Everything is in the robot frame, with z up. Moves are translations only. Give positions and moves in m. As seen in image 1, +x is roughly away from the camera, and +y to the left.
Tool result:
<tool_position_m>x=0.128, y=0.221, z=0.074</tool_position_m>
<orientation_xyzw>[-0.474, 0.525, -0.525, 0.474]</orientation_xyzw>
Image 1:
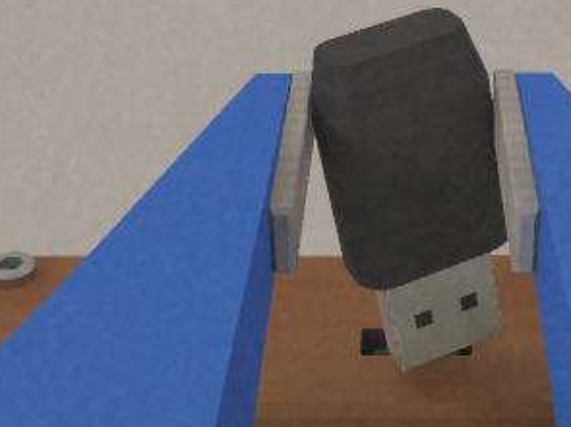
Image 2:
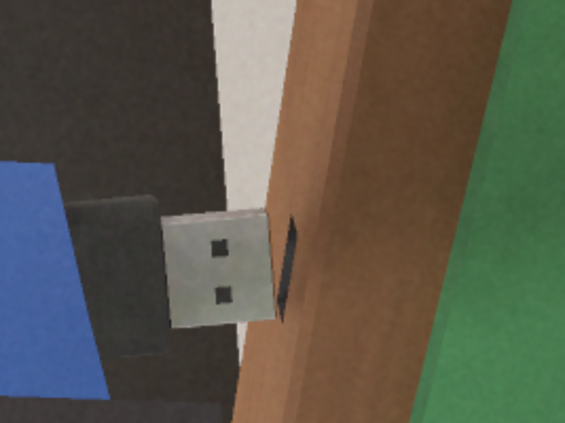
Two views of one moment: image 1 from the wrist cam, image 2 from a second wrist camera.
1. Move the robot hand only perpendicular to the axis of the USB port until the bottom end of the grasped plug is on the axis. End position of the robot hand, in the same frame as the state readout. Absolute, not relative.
x=0.132, y=0.224, z=0.074
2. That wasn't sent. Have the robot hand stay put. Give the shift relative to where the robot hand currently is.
x=0.000, y=0.000, z=0.000
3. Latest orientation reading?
[-0.474, 0.525, -0.525, 0.474]
